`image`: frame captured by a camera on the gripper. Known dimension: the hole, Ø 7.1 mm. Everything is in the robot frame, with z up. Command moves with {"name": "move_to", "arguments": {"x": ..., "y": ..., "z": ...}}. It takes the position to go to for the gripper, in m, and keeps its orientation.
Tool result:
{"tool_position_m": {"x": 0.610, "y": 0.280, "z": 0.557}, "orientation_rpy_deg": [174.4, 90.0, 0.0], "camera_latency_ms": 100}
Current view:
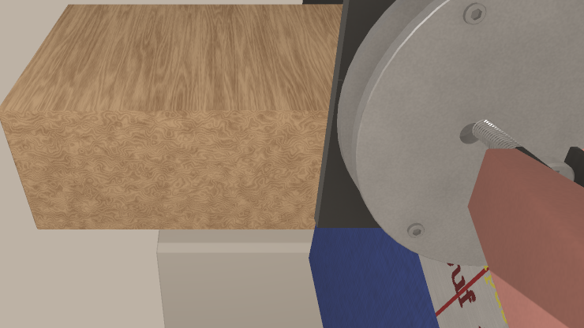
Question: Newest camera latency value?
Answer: 100 ms
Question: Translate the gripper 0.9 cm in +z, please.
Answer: {"name": "move_to", "arguments": {"x": 0.610, "y": 0.280, "z": 0.566}}
